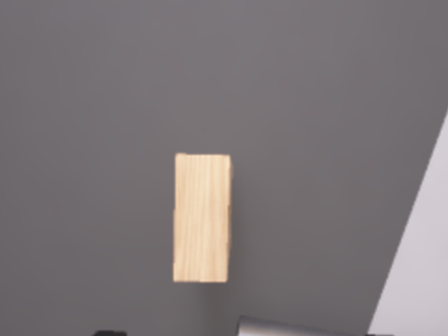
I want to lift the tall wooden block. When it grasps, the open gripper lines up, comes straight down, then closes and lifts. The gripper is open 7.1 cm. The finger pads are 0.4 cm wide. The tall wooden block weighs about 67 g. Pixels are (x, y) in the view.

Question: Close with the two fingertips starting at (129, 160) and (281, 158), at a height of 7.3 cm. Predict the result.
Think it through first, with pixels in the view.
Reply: Way in: clear.
The fingers overlap it by 2.3 cm from their tips.
Width at the pads: 2.1 cm
Once gripped, the pads press on it head-on.
Weight: about 67 g
Center of mass: (208, 211), 2.6 cm horizontally from the middle of where it's gripped
The pads can hold that.
Answer: It's held firmly, and lifts cleanly.
